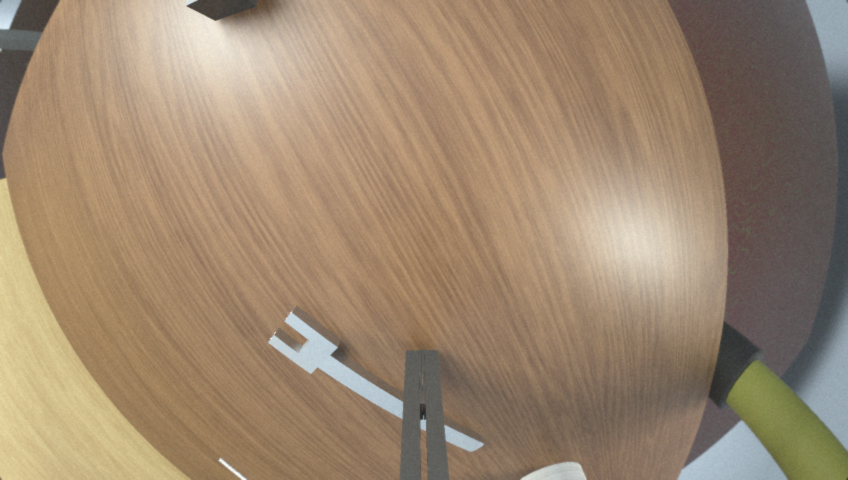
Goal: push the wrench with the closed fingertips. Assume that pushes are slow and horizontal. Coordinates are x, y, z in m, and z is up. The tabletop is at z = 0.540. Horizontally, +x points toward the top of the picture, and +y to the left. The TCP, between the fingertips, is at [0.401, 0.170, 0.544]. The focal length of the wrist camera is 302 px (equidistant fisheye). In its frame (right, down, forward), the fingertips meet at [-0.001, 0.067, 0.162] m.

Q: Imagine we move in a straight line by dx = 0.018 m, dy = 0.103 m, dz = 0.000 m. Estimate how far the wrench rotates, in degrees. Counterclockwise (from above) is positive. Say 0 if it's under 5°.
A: 25

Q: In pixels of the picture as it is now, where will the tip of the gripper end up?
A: [249, 323]

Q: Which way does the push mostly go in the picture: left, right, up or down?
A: left

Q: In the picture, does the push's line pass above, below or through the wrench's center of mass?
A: Above it
